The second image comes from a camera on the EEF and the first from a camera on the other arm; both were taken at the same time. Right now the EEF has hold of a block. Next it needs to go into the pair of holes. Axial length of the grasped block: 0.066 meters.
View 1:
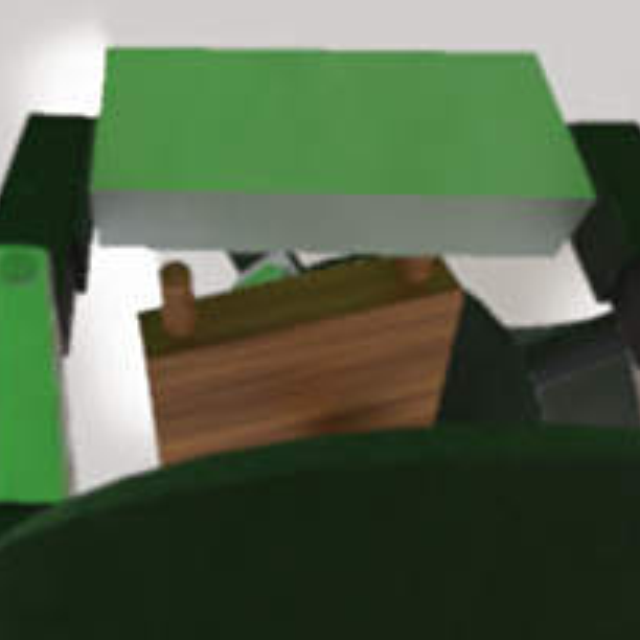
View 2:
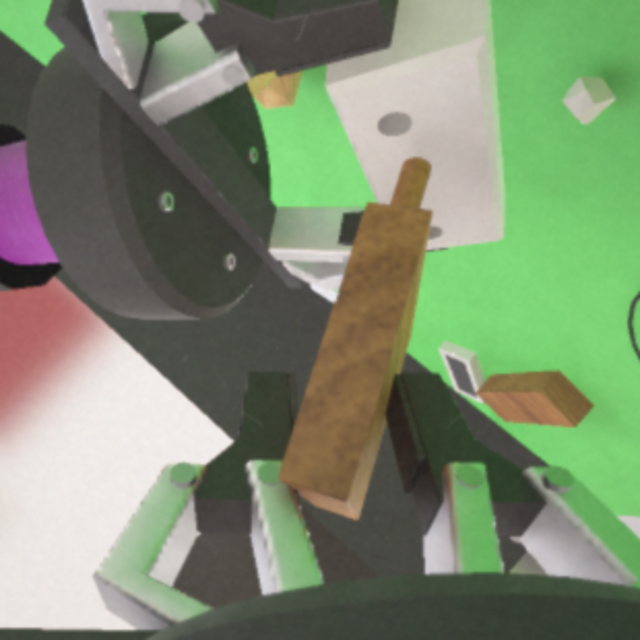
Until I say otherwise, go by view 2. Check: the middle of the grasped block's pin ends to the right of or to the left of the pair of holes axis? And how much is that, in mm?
0 mm
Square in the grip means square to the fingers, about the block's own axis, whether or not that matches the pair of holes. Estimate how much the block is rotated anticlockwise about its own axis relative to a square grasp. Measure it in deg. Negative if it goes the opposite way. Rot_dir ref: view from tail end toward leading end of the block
14
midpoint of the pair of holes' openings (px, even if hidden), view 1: (307, 202)
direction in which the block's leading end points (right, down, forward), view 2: [0.33, -0.93, 0.19]
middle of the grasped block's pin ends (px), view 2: (410, 228)
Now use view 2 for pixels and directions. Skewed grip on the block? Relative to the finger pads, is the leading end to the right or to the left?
right
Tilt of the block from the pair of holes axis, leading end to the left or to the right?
right
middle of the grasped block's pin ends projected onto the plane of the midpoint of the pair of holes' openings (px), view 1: (309, 204)
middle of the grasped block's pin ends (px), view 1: (300, 243)
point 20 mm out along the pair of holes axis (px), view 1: (292, 269)
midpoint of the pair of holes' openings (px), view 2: (414, 186)
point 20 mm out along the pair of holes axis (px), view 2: (410, 264)
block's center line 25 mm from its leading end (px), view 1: (296, 337)
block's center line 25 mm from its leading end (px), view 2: (381, 325)
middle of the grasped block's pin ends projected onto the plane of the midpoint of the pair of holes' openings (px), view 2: (412, 186)
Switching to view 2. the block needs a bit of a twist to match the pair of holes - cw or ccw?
ccw
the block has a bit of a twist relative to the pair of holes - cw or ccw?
cw
